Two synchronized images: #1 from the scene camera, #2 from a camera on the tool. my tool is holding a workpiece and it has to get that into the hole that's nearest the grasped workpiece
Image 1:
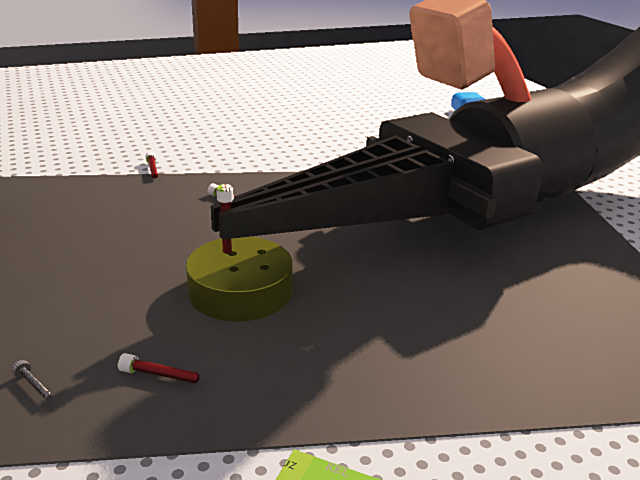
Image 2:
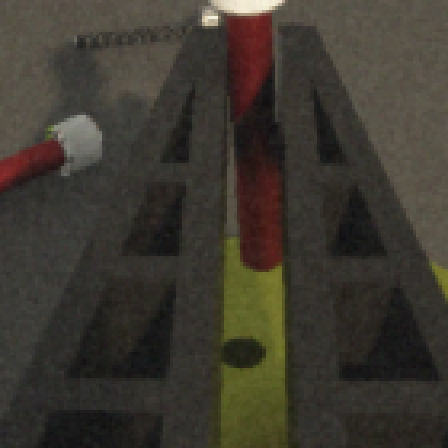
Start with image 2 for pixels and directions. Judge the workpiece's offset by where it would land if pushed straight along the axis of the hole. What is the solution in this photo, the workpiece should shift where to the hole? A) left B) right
A

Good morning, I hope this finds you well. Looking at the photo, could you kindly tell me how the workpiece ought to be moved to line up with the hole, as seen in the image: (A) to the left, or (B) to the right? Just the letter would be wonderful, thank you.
A

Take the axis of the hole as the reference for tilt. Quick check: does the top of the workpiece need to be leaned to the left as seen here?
No.

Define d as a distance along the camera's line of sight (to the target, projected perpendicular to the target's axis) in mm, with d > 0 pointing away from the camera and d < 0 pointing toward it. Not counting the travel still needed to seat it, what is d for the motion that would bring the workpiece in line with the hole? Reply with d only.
-2
